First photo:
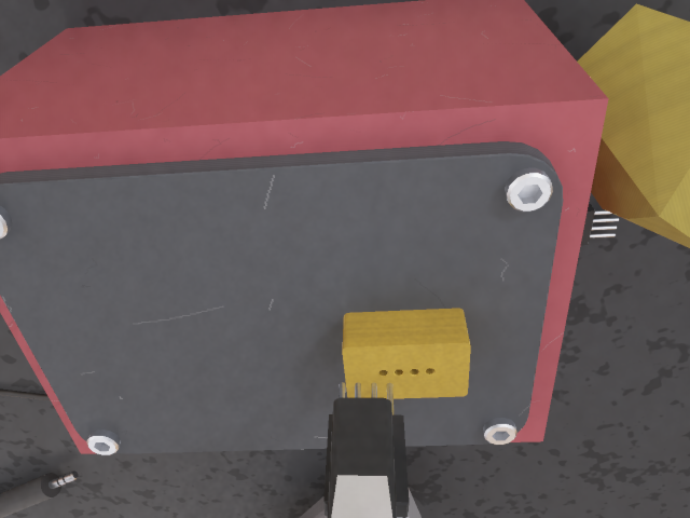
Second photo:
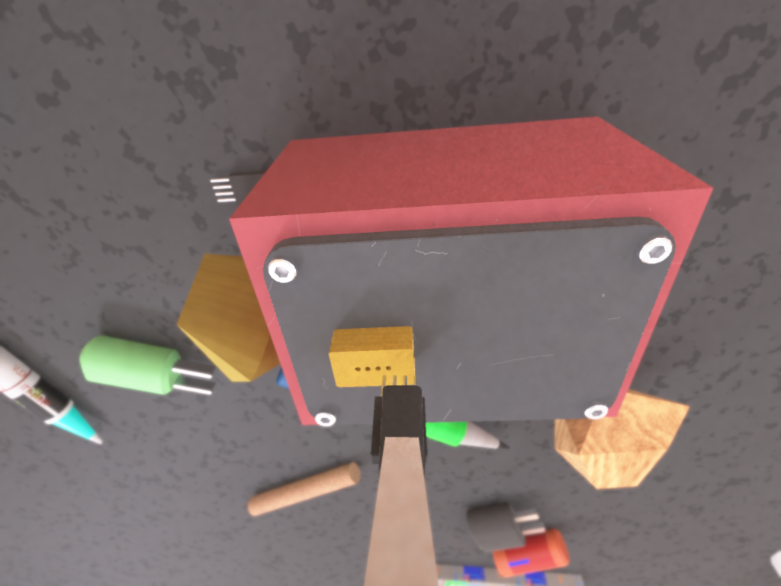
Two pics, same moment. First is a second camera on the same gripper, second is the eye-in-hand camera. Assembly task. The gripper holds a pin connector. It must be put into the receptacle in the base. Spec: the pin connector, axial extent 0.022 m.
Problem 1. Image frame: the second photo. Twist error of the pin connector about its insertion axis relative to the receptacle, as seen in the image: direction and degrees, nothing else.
clockwise 4°
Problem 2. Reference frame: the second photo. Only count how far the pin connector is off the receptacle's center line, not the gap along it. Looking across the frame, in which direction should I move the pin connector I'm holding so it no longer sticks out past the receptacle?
To the left.
